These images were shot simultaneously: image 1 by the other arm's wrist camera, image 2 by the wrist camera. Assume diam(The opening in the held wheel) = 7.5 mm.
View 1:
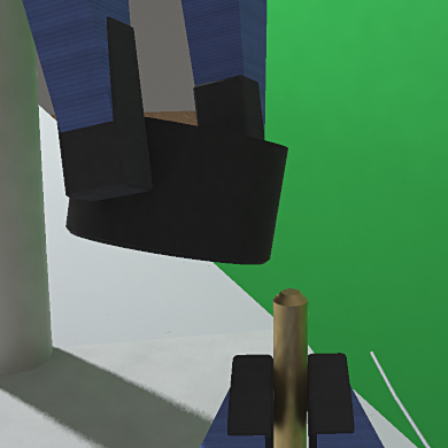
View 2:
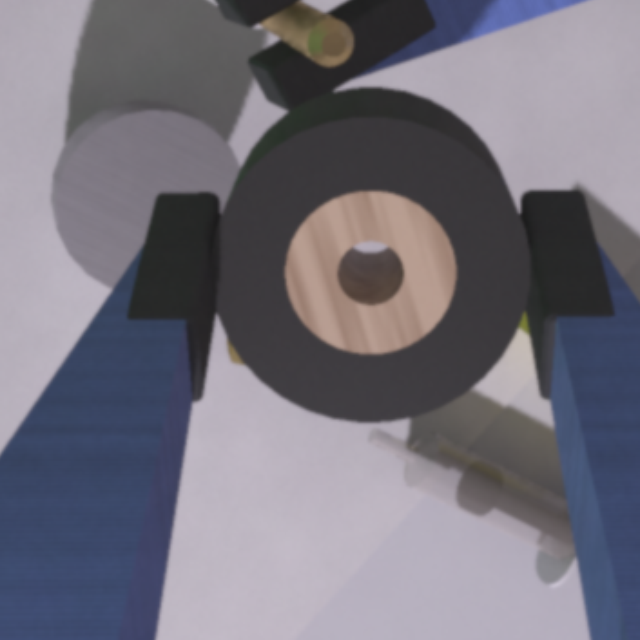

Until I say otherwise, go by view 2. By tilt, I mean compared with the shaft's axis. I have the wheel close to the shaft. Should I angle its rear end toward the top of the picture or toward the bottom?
Bottom
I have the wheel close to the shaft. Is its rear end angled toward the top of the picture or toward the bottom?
Top
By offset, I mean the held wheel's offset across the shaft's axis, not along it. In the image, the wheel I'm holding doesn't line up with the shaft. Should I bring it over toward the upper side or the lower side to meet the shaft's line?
upper
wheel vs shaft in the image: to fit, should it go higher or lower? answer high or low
high
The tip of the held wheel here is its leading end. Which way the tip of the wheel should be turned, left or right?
It should be turned to the left.
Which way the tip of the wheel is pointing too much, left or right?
It points too much to the right.
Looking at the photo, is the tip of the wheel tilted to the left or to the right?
To the right.
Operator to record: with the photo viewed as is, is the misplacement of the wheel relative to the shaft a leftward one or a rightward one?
Rightward
